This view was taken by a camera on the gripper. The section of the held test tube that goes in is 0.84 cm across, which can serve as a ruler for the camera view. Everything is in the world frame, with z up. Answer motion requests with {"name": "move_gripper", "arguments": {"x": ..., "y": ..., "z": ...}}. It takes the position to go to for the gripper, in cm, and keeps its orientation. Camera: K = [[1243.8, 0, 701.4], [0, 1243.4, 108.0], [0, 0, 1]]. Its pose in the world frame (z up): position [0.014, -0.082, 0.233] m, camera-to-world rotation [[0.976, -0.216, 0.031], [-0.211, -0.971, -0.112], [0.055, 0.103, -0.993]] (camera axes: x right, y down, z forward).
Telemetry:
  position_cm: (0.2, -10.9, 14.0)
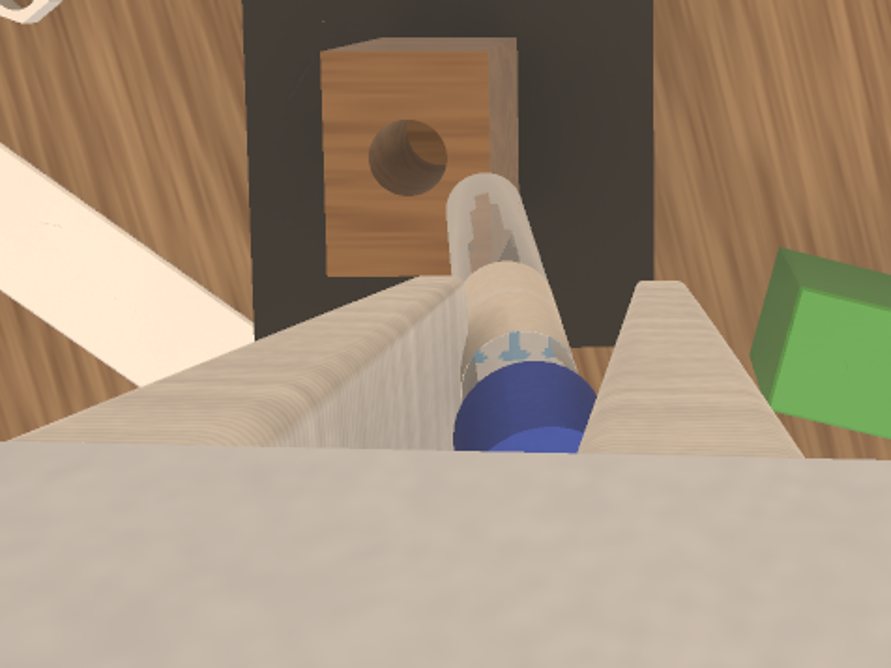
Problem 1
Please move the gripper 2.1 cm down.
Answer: {"name": "move_gripper", "arguments": {"x": 0.2, "y": -10.9, "z": 11.9}}
